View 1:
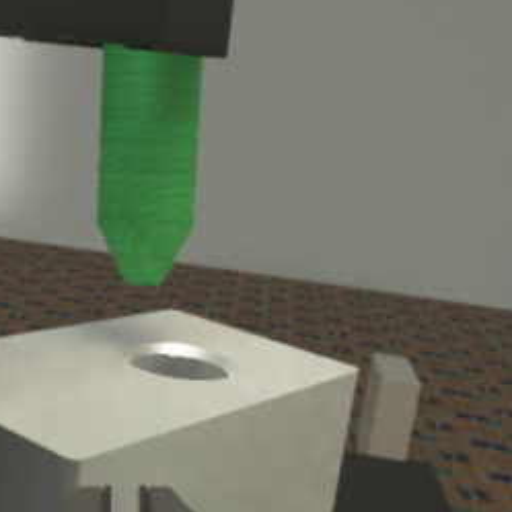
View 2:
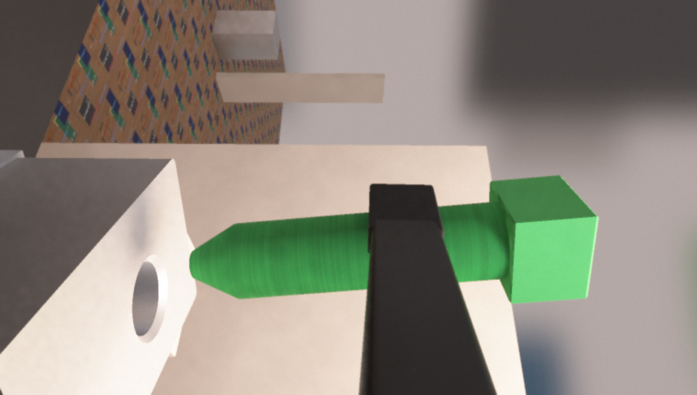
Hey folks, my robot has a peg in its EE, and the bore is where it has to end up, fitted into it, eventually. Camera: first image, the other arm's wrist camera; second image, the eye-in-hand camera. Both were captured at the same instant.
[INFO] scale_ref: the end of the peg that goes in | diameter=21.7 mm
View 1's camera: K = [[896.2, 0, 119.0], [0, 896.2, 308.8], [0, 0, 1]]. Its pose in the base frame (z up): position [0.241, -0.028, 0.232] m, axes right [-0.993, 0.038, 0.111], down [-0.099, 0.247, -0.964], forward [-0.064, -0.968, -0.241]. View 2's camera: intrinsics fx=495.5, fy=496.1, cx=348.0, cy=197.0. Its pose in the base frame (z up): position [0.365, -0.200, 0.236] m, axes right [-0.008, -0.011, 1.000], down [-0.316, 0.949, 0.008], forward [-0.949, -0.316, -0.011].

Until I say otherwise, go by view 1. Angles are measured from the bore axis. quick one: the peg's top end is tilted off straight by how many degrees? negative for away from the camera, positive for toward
-4°

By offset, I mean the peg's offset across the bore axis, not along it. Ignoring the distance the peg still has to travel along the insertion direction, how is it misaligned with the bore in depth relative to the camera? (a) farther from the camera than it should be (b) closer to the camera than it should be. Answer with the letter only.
a

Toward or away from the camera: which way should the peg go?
Toward the camera

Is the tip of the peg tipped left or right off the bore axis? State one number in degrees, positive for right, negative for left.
4
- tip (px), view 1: (142, 282)
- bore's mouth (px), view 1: (179, 360)
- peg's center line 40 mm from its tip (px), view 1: (150, 101)
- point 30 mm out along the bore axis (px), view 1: (197, 227)
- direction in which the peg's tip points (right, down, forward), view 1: [-0.04, 0.98, 0.17]
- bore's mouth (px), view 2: (151, 298)
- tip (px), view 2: (194, 264)
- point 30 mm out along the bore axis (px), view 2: (250, 299)
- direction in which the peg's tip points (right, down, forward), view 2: [-0.99, 0.09, 0.05]
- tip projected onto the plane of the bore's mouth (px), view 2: (142, 263)
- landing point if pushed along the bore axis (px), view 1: (135, 345)

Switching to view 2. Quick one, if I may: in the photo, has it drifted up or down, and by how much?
Up, 10.0 mm

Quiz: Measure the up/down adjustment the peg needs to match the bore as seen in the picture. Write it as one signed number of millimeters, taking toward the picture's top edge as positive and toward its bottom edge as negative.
-10.0 mm
